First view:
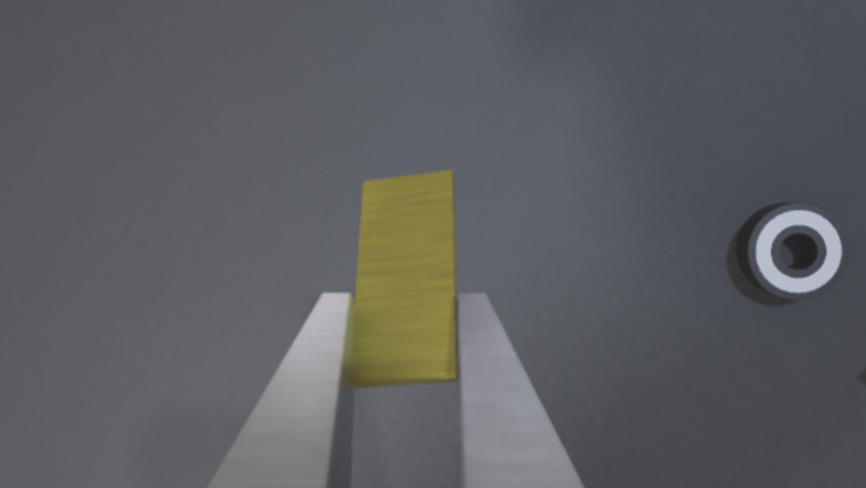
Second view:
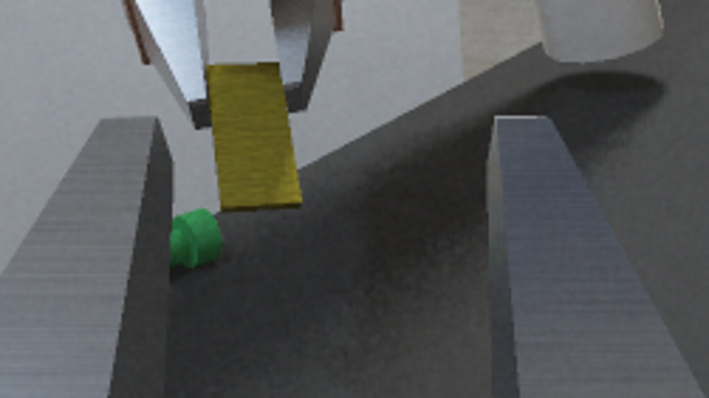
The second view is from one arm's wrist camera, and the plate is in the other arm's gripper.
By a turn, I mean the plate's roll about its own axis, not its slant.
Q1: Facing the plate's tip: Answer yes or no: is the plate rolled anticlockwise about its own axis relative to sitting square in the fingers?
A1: no
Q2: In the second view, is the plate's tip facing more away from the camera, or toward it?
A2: toward
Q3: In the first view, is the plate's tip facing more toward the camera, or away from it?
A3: away
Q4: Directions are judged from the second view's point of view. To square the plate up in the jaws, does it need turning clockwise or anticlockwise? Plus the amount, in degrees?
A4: anticlockwise, 12°
